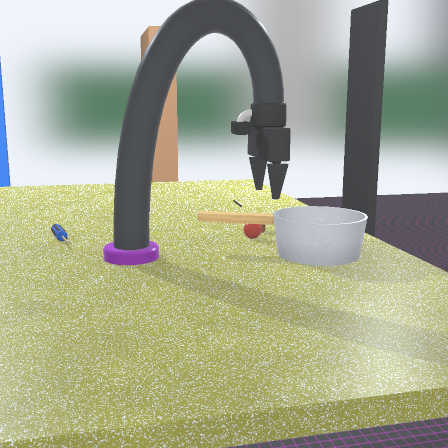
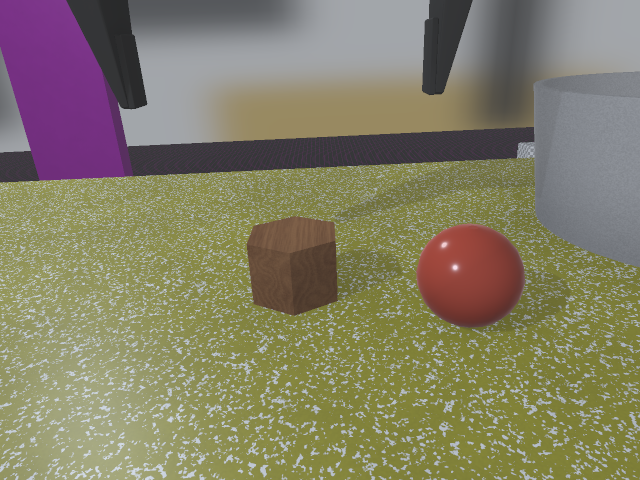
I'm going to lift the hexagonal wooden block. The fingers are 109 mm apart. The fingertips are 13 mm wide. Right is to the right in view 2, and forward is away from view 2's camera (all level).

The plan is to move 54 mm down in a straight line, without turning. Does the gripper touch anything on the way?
No.
